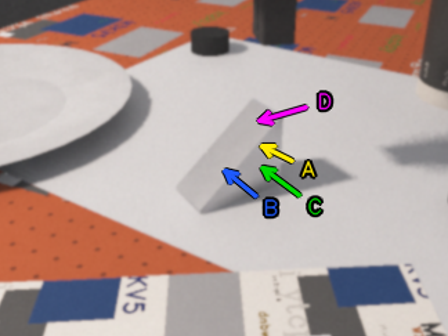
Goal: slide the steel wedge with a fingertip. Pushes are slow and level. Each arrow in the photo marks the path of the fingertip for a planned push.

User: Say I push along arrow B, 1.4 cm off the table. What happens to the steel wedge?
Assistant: It slides, and turns clockwise by about 35° (seen from above).
